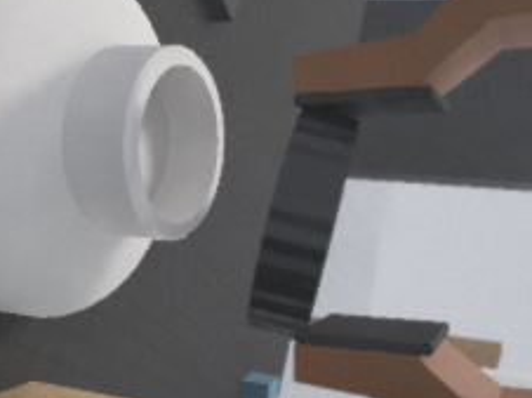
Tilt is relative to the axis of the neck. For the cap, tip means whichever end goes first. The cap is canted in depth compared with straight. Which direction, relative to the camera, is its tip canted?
Toward the camera
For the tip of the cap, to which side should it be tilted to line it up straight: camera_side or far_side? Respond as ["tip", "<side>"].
["tip", "far_side"]
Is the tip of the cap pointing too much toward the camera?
Yes
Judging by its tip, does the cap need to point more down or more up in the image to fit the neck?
down
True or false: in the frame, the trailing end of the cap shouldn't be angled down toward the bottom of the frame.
True
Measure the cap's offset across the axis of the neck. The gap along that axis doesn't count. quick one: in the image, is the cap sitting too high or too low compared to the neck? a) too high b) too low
b
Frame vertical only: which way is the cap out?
Toward the bottom
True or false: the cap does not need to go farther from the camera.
True
